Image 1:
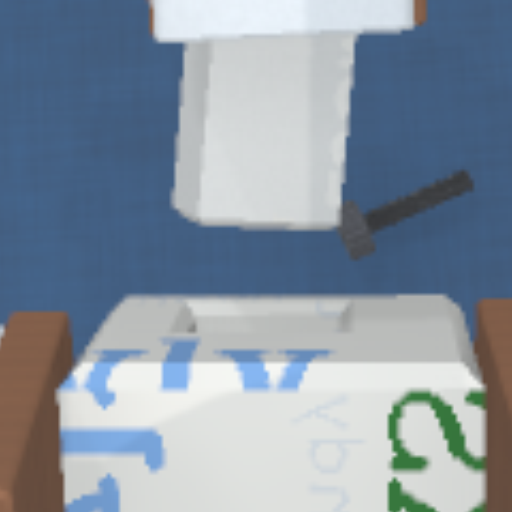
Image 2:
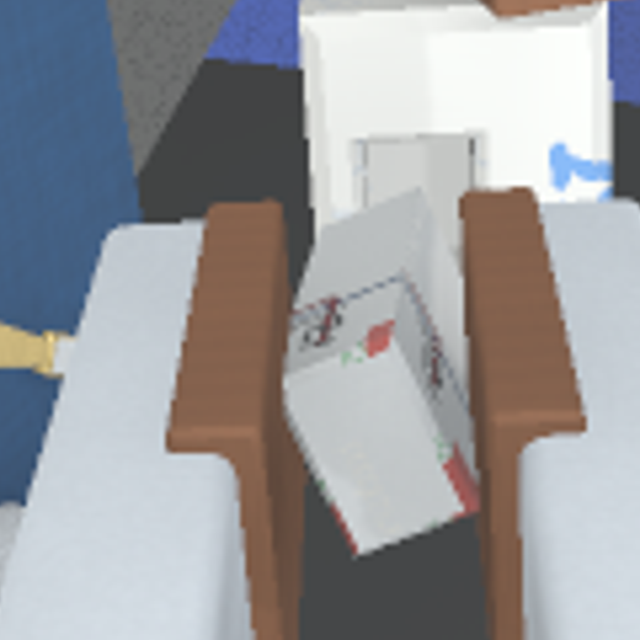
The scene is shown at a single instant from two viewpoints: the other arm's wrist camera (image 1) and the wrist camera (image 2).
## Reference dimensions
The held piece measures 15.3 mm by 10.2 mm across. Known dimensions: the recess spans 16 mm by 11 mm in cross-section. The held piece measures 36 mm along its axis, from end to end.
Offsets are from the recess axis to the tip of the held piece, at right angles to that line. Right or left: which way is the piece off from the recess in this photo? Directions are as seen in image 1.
It's off to the left.
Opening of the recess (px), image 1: (263, 316)
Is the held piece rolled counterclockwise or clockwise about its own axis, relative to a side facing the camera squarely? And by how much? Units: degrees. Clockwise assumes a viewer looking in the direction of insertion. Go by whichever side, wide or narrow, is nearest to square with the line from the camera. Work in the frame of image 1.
Counterclockwise, 18.4°
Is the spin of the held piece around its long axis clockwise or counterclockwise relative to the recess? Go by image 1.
Counterclockwise
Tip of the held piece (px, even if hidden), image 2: (404, 275)
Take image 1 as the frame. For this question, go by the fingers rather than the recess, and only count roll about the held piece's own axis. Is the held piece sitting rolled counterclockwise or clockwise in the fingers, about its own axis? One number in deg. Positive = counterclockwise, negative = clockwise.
21.8
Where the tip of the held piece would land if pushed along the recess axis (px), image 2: (402, 231)
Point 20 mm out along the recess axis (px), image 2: (430, 316)
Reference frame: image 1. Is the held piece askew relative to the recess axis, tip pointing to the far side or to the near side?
Near side
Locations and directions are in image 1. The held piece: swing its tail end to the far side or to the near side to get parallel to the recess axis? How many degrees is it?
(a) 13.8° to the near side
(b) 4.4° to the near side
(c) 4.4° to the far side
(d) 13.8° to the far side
b
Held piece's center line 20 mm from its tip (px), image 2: (388, 362)
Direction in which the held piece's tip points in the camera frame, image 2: [0.11, -0.24, 0.96]
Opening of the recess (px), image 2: (422, 221)
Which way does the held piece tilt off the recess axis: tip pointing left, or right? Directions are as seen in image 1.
Left
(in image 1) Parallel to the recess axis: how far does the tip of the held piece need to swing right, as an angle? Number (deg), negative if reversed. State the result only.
6.1
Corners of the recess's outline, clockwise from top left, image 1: (194, 304), (340, 303), (338, 329), (182, 330)
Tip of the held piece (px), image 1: (253, 222)
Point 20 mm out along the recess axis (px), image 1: (259, 128)
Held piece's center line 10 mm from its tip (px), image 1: (261, 128)
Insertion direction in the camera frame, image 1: [0.02, 0.98, 0.18]
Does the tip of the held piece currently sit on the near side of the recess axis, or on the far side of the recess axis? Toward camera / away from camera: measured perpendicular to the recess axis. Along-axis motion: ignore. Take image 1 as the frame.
Far side
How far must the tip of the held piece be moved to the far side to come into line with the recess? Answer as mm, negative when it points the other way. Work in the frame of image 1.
-2.1
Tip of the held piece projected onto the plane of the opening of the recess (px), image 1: (255, 311)
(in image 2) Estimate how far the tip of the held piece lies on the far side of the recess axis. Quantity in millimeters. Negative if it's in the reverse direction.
1.0
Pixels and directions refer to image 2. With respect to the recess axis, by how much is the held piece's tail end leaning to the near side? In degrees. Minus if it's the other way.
5.8
